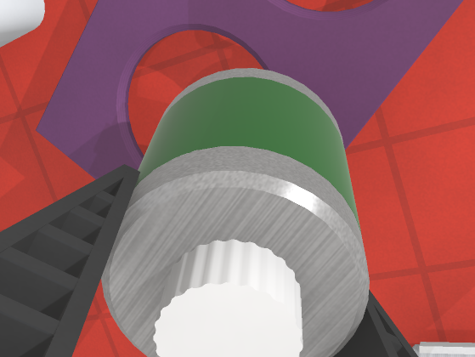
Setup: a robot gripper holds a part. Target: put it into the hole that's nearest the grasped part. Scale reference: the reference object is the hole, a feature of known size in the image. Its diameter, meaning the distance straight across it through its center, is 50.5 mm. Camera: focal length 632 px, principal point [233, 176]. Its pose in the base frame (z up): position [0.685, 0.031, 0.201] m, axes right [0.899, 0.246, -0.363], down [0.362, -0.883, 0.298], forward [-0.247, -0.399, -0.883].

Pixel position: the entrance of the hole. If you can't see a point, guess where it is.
[196, 117]
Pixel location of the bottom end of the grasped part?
[248, 156]
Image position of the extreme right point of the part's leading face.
[335, 154]
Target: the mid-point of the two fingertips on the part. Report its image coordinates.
[233, 256]
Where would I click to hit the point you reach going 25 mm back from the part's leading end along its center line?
[242, 205]
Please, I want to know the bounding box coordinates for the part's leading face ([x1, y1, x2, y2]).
[163, 73, 335, 229]
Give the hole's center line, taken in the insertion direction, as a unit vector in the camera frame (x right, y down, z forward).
[0.36, -0.30, 0.88]
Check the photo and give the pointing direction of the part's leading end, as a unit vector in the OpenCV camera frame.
[0.07, -0.47, 0.88]
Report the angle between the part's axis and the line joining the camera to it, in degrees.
26
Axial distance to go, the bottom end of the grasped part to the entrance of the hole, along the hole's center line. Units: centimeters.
1.76 cm
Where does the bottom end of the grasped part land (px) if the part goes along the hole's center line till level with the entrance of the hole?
[269, 139]
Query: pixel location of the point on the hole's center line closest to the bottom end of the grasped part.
[169, 131]
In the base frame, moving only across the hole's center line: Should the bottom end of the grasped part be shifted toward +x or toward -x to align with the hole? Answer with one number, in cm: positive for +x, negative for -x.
-2.31
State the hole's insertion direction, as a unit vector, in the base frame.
[0.00, 0.00, -1.00]
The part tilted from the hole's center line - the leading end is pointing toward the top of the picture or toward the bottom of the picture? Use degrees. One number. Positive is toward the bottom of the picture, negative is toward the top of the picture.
-9
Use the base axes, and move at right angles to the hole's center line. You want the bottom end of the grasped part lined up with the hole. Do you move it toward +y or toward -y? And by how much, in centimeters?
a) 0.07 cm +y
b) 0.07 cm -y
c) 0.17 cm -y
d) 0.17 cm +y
c
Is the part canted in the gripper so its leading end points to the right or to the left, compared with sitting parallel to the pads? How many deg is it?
0 deg
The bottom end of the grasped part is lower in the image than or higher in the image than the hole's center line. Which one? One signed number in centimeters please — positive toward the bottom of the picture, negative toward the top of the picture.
+0.44
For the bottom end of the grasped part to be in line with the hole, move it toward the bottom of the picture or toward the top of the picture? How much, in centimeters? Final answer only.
0.44 cm up
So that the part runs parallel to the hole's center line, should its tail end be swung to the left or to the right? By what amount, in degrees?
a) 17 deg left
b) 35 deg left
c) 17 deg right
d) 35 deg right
a
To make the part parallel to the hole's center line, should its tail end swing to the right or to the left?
left
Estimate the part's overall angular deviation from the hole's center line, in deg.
20
